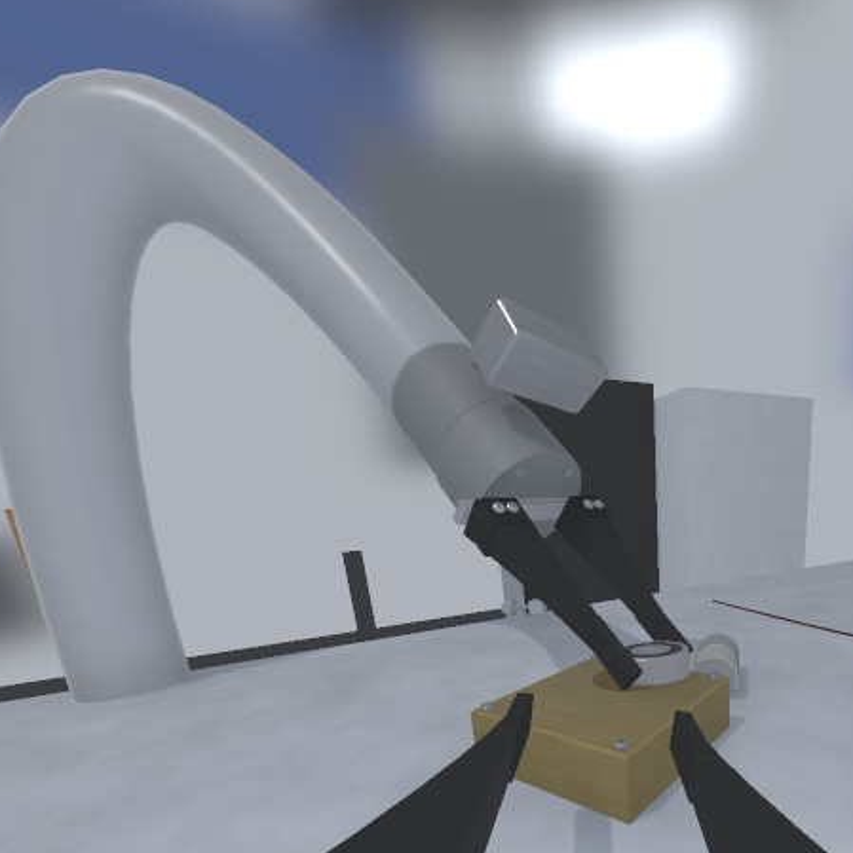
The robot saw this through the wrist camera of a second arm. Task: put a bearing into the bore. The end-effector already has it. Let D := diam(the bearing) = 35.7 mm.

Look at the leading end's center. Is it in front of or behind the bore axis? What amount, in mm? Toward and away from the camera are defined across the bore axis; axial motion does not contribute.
Hard to tell from this view: somewhere between 11.0 mm in front and 1.0 mm behind. I'd look again from closer, or from another side.
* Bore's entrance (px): (628, 677)
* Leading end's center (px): (652, 673)
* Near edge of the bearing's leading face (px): (653, 684)
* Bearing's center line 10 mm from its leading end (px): (650, 653)
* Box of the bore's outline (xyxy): [591, 666, 665, 691]
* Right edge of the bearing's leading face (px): (689, 670)
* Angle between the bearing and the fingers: 44 degrees
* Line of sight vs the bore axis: 71 degrees
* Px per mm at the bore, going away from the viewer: 0.7
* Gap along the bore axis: 2.7 mm
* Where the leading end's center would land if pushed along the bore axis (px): (652, 678)
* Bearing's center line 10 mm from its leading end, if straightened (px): (651, 653)
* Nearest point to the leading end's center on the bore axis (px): (628, 672)
